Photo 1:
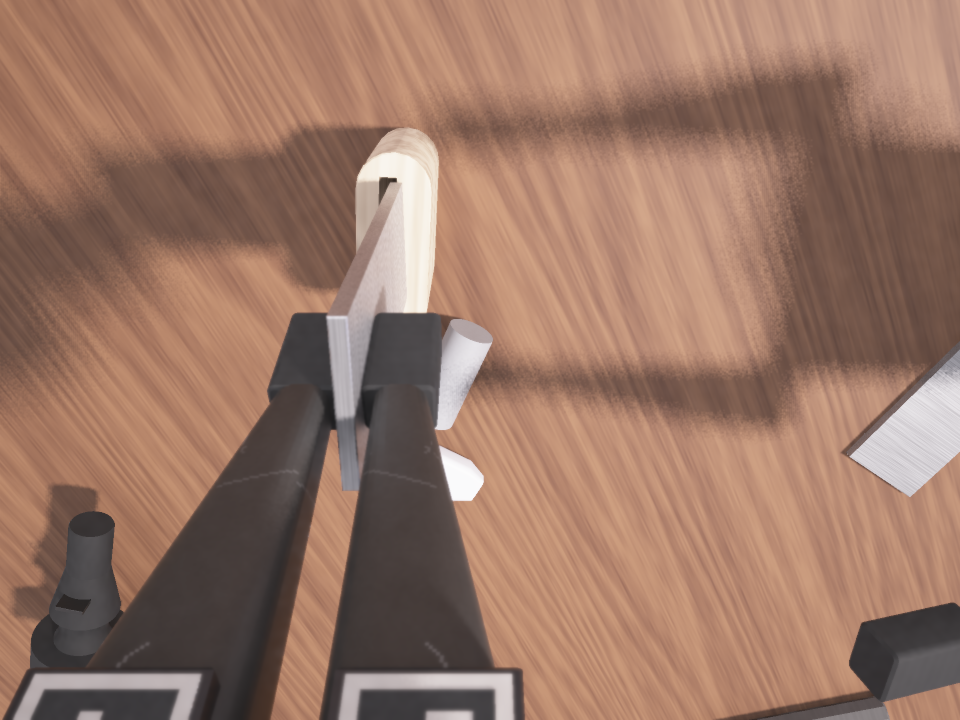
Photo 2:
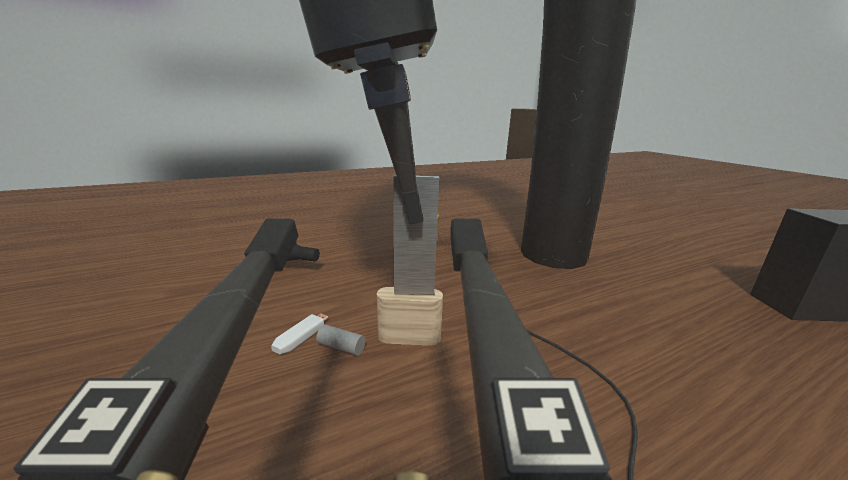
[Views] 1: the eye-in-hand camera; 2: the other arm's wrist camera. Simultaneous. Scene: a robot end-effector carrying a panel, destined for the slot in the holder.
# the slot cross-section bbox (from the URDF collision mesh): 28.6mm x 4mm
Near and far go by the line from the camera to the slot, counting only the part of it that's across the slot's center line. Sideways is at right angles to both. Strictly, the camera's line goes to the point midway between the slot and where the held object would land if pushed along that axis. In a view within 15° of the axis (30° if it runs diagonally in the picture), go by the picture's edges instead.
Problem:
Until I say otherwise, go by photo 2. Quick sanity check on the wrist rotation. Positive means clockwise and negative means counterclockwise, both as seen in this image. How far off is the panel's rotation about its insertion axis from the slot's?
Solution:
-4°
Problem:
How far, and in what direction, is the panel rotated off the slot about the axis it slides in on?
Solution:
4 degrees counterclockwise
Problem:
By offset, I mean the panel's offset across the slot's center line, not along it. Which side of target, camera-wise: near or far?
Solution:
Near.
